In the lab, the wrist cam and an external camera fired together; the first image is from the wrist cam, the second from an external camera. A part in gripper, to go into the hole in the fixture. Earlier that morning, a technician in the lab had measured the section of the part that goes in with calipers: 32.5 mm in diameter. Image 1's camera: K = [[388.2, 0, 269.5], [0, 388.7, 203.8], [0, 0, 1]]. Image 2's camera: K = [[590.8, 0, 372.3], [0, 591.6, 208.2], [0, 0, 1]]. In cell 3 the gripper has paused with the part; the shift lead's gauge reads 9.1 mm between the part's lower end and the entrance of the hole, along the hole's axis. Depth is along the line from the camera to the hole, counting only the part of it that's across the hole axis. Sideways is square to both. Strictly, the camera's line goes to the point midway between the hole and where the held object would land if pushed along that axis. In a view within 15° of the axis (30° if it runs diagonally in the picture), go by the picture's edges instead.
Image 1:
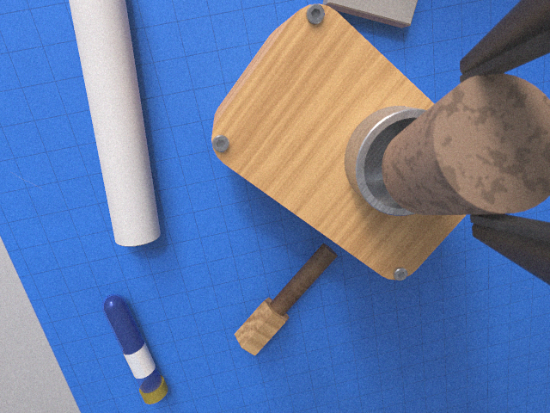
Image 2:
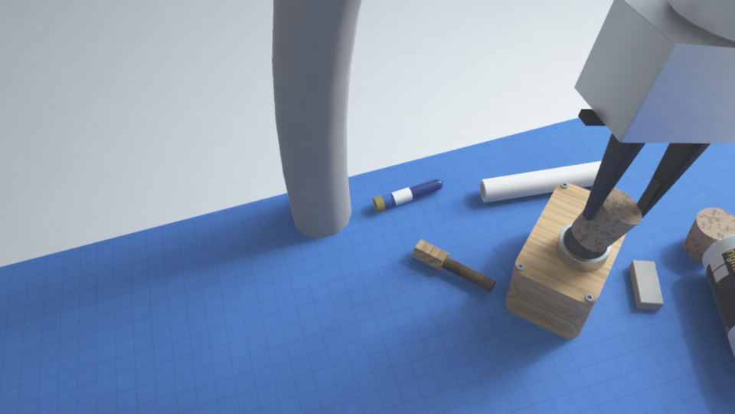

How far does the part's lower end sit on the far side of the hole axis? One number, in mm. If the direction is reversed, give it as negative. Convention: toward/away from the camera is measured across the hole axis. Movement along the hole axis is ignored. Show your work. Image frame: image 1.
Image 1: leading end at (425, 170), hole at (408, 164)
Image 2: leading end at (588, 235), hole at (585, 241)
Let g be the gap along the axis, d the offset away from image 1's camera, and s the offset downward in image 1
s ≈ -0.7 mm
In image 1 it looks 5.4 mm out along the axis: 0.49 g + 0.87 d = 5.4
In image 2 it looks 4.8 mm out along the axis: 0.61 g - 0.78 d - 0.14 s = 4.8
Solving: g = 9.1 mm, d = 1.1 mm
=> 1.1
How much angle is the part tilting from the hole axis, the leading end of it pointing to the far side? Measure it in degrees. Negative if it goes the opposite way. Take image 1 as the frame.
11
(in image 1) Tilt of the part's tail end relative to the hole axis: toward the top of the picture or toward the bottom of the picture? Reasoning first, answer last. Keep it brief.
Leading end at (425, 170)
30 mm back along its center line: (483, 148)
If it were straight, that would be at (482, 196)
The difference has a component of 44.2 px toward the top of the picture
At about 4.06 px/mm, that's 44.2 / 4.06 = 10.9 mm
Its tail end leans asin(10.9 / 30) = 21° that way, so its leading end points toward the bottom of the picture
=> up
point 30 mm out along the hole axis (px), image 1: (457, 188)
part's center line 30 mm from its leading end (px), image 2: (614, 211)
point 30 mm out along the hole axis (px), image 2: (594, 217)
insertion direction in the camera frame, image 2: [0.05, 0.62, 0.79]
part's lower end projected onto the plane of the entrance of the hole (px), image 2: (586, 242)
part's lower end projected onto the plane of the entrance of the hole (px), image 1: (412, 164)
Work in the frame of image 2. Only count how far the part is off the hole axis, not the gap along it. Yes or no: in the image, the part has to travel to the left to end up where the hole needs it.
Yes
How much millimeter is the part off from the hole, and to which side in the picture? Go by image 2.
0.9 mm to the right
